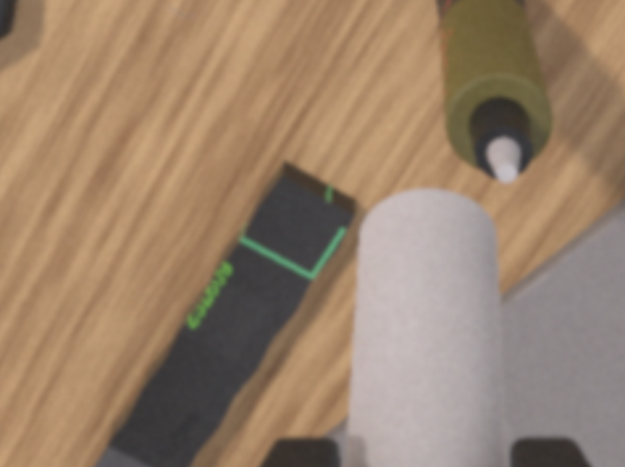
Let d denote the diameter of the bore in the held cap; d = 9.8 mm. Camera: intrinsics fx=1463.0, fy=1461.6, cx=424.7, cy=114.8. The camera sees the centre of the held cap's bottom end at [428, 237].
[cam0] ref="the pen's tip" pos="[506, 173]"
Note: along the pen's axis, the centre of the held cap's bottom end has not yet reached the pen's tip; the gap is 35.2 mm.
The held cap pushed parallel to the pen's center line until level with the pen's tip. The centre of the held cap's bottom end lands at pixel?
[424, 110]

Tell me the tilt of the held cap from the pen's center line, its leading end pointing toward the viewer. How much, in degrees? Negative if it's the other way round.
18

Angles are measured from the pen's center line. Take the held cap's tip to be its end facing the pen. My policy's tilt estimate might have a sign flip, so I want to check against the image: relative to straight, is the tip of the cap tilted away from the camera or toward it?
The tip is tilted toward the camera.

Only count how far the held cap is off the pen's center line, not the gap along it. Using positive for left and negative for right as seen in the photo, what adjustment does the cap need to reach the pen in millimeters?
-9.4 mm

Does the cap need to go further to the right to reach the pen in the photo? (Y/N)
Y

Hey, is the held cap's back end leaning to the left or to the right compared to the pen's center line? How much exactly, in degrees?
Left, 3°

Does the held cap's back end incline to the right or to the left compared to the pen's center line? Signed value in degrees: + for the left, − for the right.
3

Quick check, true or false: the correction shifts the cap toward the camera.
False

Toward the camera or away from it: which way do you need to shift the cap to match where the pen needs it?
Away
